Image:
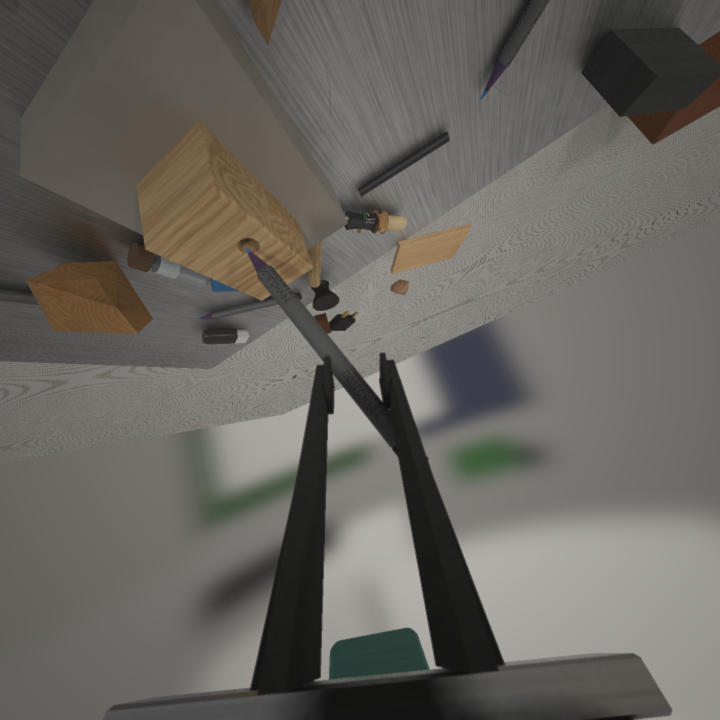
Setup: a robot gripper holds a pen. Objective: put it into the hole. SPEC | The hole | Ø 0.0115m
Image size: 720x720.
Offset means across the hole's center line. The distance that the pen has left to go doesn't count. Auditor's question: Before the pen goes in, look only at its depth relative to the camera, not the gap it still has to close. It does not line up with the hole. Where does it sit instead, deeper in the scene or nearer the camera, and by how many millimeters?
Nearer the camera, 8.3 mm

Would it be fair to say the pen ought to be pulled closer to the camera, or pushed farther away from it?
pushed

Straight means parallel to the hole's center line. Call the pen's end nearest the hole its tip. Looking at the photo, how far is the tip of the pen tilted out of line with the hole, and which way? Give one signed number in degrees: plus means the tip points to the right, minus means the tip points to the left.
-19°

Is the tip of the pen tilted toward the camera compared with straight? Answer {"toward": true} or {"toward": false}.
{"toward": false}

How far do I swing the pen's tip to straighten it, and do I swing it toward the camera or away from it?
6°, toward the camera

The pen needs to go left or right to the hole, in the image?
Right

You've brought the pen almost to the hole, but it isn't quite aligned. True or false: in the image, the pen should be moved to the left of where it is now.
False

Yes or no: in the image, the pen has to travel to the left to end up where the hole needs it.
No
